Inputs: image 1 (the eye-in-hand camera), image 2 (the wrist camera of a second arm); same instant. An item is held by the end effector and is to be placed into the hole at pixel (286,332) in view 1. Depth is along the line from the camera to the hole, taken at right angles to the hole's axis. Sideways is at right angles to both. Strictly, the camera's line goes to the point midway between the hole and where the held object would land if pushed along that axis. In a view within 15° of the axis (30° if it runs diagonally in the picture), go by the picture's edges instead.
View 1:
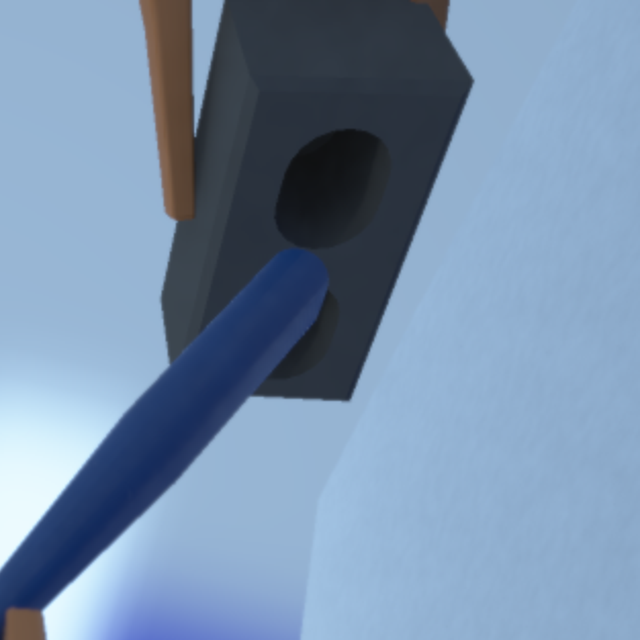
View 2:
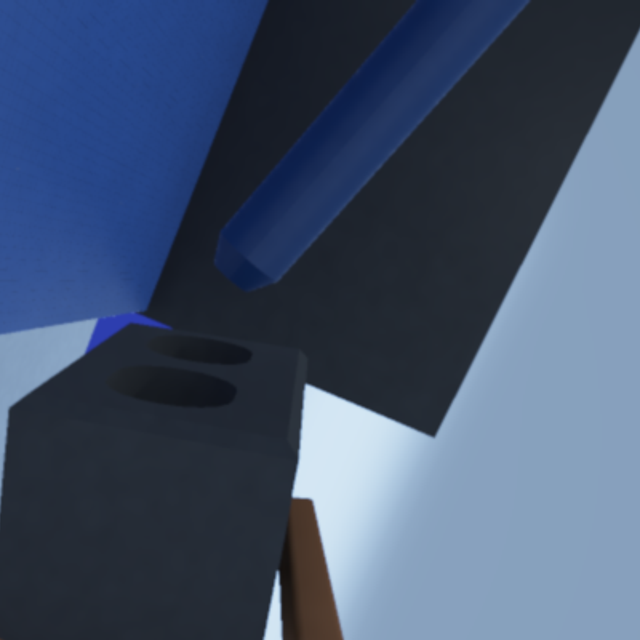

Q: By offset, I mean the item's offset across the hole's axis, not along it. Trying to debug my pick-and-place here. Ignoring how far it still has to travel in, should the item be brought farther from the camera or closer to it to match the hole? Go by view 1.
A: Farther
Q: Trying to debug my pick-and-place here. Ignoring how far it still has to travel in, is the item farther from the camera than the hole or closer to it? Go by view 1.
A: Closer
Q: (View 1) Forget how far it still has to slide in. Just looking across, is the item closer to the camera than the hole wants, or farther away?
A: closer
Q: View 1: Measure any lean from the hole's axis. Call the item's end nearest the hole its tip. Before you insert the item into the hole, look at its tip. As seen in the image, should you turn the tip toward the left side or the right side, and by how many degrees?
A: The left side, 29.3 degrees
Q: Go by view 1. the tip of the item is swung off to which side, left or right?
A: right
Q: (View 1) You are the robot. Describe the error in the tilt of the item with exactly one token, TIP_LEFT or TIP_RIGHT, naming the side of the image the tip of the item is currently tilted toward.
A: TIP_RIGHT
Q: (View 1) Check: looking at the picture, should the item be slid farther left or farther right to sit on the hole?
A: Farther left
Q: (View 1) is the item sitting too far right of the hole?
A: yes
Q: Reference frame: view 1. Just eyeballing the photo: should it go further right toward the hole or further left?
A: It should go further left.
